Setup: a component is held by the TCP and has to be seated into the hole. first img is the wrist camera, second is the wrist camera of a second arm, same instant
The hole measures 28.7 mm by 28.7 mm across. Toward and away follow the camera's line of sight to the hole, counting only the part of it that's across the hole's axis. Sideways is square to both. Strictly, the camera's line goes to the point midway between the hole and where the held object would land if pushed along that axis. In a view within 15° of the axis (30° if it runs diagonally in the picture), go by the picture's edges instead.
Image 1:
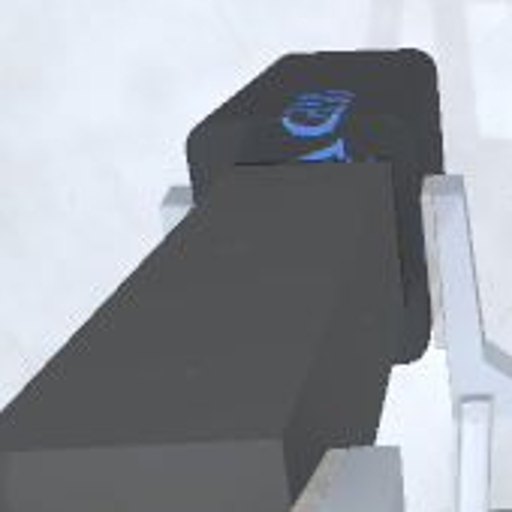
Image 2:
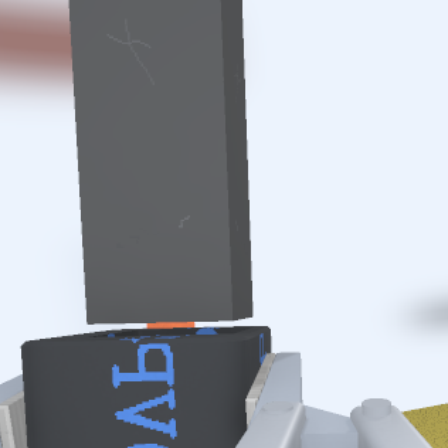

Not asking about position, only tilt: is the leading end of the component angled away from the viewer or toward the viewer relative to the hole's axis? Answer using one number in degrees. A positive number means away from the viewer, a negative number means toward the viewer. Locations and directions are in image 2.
0
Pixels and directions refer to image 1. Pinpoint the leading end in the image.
(320, 240)
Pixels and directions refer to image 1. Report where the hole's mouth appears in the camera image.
(322, 237)
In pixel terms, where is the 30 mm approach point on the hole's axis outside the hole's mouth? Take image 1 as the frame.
(297, 286)
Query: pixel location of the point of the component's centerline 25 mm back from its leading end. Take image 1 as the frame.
(300, 282)
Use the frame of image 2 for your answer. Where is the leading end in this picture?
(180, 320)
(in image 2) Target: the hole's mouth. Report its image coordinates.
(180, 331)
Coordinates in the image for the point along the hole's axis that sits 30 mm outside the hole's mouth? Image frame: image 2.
(174, 195)
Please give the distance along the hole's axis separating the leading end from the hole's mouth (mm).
2.5 mm
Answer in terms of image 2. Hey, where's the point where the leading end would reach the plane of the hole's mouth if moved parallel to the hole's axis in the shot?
(180, 331)
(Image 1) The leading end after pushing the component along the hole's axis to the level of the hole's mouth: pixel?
(322, 237)
